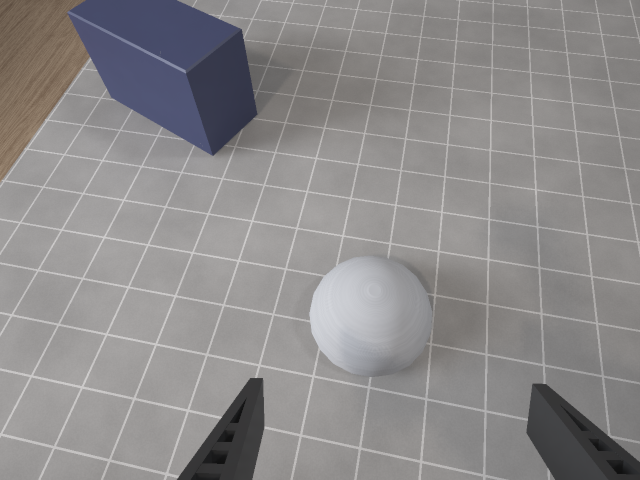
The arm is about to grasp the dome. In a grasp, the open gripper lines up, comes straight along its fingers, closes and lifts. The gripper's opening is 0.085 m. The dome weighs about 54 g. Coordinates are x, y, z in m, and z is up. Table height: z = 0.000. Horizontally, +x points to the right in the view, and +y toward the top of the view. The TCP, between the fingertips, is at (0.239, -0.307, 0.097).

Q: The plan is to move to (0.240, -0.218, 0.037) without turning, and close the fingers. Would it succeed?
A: No

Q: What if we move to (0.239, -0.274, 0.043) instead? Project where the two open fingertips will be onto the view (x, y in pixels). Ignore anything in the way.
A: (283, 354) and (468, 357)
